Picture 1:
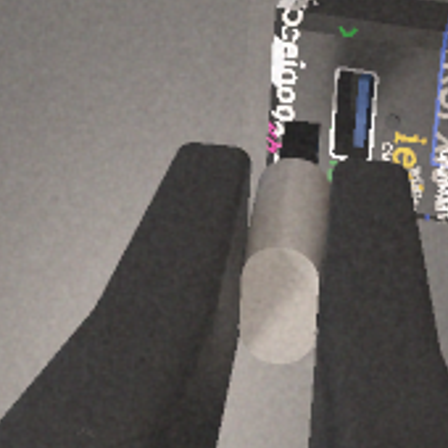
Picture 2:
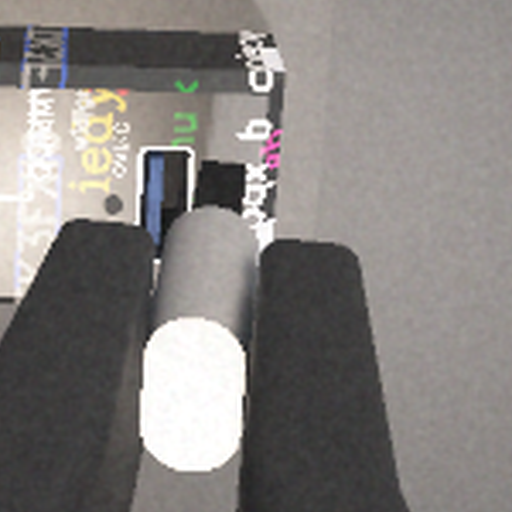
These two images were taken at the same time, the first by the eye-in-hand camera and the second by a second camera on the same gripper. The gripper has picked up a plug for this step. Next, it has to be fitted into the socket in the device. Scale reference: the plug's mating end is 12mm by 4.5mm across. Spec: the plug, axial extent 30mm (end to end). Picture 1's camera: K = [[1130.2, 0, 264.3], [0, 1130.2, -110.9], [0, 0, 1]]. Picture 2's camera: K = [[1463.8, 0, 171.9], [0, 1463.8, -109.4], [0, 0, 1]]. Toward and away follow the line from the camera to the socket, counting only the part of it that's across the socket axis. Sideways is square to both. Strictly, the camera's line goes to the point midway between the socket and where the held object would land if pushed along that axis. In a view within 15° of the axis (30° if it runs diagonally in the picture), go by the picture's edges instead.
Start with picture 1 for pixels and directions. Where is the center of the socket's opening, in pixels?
(353, 115)
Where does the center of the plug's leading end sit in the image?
(300, 163)
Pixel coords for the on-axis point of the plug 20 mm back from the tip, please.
(287, 250)
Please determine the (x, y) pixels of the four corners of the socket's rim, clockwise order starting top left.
(338, 69), (375, 74), (368, 160), (332, 154)
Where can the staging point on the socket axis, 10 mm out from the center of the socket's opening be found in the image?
(338, 149)
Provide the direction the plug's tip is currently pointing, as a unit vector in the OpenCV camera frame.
[0.10, -0.24, 0.96]
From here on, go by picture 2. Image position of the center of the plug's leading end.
(220, 217)
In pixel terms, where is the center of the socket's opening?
(163, 205)
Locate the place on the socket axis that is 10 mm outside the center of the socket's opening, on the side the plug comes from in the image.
(168, 252)
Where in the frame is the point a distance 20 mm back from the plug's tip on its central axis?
(203, 326)
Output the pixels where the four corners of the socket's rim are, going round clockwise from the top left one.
(143, 149), (190, 150), (184, 260), (137, 259)
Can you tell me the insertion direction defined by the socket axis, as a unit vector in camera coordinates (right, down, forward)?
[-0.06, -0.25, 0.97]
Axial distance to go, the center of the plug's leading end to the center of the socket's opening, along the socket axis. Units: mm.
9.2 mm
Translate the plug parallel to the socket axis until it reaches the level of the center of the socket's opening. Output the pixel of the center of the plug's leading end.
(212, 176)
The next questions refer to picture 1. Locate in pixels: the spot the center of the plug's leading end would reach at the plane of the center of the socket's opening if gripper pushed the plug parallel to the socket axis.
(316, 132)
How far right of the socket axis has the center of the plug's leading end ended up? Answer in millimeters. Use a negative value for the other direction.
-3.5
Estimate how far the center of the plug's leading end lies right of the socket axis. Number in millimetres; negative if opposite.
-3.5
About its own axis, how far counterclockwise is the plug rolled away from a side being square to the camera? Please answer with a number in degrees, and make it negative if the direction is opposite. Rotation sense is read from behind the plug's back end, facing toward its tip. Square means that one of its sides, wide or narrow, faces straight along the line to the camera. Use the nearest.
4
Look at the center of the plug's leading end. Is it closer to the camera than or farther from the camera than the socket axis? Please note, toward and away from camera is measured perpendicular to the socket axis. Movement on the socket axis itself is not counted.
Farther
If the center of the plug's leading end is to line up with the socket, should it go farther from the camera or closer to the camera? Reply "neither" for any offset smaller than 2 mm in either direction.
Closer
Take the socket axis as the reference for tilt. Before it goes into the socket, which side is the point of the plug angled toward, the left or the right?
It's angled toward the left.
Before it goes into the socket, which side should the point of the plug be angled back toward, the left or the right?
It should be angled back toward the right.
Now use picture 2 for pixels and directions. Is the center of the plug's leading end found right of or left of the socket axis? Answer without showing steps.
Right
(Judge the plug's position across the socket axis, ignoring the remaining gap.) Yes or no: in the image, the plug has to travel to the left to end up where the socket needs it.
Yes
